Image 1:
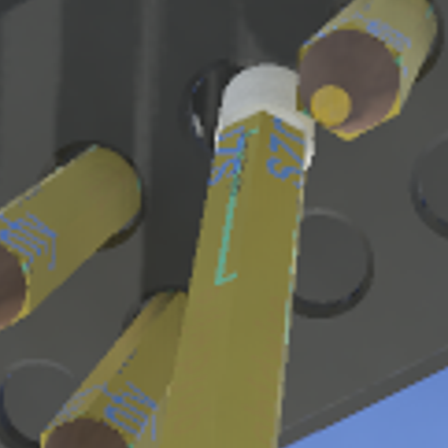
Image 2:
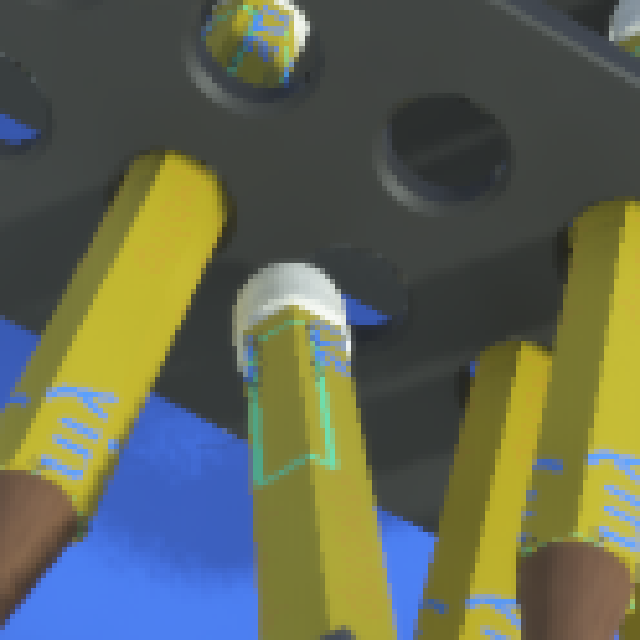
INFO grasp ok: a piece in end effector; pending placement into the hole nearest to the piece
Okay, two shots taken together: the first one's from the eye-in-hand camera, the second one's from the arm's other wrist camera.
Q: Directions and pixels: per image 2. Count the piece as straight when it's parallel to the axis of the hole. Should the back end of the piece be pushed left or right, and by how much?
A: Left, 10°
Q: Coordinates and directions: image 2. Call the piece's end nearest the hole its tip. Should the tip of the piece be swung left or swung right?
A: It should be swung right.
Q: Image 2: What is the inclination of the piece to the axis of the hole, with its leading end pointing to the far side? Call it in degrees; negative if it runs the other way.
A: 18
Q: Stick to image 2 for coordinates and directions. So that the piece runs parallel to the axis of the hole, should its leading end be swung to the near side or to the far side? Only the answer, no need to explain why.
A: near side
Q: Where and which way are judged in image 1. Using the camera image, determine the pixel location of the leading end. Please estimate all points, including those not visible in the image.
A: (270, 102)
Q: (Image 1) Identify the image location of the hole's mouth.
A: (234, 116)
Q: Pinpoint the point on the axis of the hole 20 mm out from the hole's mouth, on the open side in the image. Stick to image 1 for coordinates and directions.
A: (199, 149)
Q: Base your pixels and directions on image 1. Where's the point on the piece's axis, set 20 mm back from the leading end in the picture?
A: (253, 214)
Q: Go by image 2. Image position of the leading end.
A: (288, 309)
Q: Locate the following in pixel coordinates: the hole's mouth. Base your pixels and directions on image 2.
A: (349, 301)
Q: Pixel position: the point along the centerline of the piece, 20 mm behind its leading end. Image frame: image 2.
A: (300, 413)
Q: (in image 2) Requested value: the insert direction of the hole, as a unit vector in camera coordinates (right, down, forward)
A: [0.18, -0.67, 0.72]
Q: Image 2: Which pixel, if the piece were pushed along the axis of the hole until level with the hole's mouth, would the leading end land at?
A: (302, 274)
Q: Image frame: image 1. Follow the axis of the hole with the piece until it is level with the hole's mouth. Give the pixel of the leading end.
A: (277, 95)
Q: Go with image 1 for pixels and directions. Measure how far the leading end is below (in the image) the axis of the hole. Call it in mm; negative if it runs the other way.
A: -2.1
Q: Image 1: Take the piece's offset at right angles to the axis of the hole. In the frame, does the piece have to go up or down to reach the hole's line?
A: It has to go down in the frame.
